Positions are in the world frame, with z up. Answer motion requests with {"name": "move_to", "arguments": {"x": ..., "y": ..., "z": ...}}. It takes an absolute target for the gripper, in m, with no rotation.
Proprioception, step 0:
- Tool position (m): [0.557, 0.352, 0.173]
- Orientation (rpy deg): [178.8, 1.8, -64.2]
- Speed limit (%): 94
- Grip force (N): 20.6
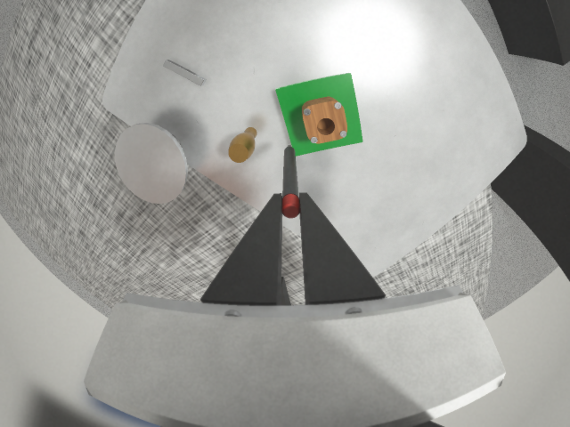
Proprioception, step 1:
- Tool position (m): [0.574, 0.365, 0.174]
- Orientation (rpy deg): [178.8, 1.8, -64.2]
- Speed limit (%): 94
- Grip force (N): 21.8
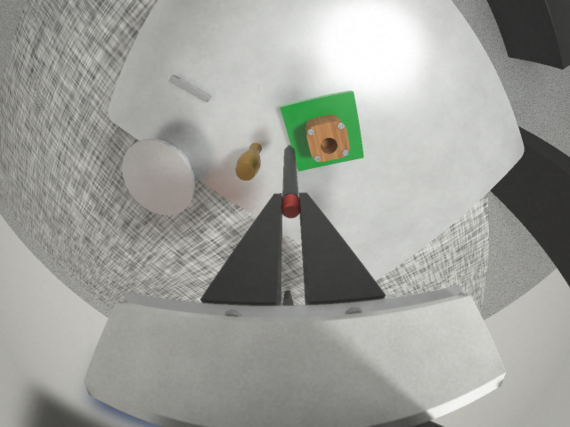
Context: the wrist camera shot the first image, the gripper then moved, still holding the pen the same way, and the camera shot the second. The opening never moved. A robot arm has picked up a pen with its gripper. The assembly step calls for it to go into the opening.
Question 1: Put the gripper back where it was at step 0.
{"name": "move_to", "arguments": {"x": 0.557, "y": 0.352, "z": 0.173}}

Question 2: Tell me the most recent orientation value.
[178.8, 1.8, -64.2]
